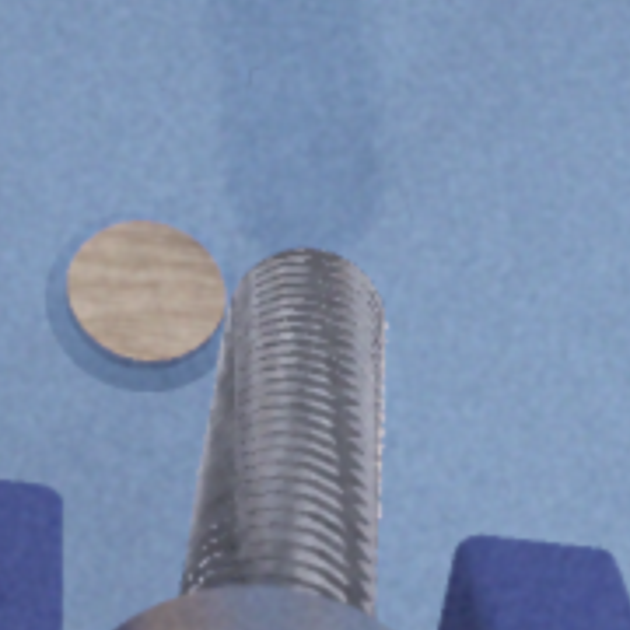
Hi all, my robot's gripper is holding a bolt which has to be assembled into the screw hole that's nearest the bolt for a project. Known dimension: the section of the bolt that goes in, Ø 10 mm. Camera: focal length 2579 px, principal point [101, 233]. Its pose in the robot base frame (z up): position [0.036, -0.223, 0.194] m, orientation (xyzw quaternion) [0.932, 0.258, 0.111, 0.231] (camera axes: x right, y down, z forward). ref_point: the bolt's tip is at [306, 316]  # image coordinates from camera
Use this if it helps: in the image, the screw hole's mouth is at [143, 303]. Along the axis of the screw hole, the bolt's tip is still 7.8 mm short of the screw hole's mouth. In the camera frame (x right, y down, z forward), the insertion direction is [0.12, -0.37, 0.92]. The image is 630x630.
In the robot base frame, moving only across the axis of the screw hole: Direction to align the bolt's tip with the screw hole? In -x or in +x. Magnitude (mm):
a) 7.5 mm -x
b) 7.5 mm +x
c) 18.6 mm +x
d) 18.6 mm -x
a
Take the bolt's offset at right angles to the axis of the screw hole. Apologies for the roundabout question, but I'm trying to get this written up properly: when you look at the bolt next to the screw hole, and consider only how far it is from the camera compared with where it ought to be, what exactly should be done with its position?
Move it farther from the camera
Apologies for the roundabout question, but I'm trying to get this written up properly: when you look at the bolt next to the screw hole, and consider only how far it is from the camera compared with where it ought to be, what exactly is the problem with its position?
It's too close to the camera
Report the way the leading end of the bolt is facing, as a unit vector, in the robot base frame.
[0.24, -0.01, -0.97]
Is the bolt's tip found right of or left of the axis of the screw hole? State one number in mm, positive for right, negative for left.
10.5
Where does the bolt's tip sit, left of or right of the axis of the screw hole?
Right
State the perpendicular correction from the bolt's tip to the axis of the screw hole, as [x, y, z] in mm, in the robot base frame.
[-7.5, -8.5, -1.9]
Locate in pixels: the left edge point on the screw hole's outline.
[63, 287]
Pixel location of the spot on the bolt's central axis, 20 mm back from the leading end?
[292, 457]
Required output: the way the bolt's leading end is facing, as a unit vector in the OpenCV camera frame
[0.11, -0.36, 0.93]
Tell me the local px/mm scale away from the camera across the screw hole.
13.8
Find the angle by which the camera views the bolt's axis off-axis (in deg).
23
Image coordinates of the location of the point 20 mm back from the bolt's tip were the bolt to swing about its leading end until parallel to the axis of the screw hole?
[289, 460]
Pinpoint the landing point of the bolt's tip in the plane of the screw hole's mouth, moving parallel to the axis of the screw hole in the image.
[312, 269]
